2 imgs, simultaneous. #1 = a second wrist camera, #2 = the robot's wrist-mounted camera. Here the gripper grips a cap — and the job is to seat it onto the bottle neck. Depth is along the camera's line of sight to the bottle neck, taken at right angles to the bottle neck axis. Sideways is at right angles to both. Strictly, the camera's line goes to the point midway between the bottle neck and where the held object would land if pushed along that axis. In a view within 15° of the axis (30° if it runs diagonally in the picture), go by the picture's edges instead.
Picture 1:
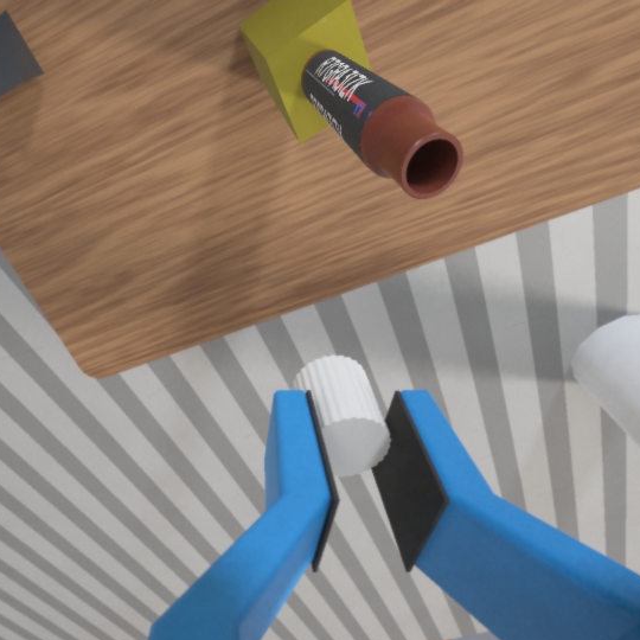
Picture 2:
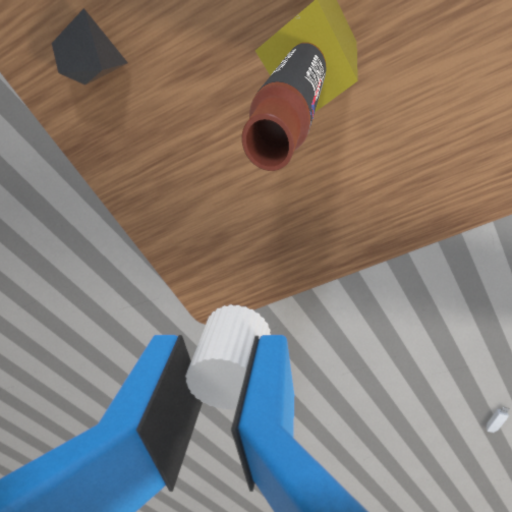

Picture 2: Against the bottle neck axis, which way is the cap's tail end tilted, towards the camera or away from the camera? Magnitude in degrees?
Away, 1°

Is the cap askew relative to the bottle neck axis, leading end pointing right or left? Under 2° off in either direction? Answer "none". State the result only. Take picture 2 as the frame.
none

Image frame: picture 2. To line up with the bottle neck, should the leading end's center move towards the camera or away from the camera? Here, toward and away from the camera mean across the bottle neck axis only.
Towards

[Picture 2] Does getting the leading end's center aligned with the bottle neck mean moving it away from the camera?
No
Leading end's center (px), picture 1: [328, 385]
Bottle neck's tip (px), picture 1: [431, 167]
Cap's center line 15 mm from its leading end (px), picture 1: [342, 433]
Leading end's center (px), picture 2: [239, 331]
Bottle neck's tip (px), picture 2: [267, 143]
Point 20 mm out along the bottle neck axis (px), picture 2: [250, 177]
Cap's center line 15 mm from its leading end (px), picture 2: [226, 371]
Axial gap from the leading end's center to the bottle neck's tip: 7.2 mm
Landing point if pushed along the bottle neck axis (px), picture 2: [244, 315]
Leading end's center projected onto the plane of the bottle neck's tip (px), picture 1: [322, 367]

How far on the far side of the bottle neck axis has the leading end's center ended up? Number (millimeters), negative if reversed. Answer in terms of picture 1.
+24.8

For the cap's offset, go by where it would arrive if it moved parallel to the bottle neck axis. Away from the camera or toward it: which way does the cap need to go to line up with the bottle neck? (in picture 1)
toward
